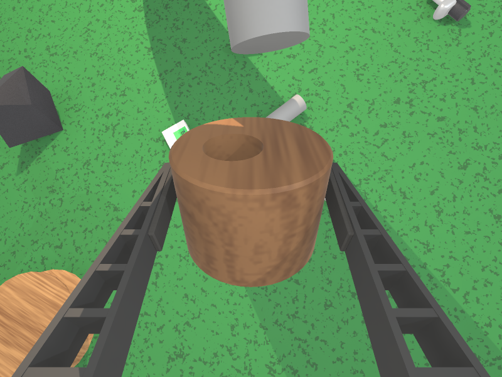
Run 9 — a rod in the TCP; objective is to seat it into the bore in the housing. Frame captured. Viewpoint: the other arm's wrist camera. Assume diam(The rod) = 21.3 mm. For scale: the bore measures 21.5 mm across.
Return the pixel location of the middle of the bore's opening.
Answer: (233, 146)
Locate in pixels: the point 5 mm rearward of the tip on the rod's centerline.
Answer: (267, 23)
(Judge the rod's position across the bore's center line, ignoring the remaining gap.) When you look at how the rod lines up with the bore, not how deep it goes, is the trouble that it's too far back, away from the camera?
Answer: No
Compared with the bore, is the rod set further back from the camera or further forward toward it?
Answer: Further forward
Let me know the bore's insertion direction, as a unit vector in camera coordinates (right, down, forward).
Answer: [0.00, 0.81, 0.58]
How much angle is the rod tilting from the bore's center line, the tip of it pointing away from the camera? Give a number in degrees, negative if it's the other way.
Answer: -18
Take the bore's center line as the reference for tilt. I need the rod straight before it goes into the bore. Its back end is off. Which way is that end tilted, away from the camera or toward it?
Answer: Away from the camera.
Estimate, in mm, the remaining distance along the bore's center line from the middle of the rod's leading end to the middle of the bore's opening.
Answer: 31.7 mm
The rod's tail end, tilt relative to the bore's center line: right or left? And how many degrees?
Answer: Left, 8 degrees
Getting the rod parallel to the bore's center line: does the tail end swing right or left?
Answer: Right
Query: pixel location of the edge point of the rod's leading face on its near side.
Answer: (271, 33)
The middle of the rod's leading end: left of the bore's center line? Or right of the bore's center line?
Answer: Right
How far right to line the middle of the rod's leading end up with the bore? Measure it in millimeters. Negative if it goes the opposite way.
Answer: -11.4
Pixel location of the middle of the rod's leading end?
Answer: (269, 44)
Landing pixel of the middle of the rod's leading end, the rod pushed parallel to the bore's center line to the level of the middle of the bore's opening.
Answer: (265, 149)
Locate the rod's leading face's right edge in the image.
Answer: (308, 37)
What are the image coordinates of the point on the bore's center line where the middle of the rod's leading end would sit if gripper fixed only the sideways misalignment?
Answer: (228, 43)
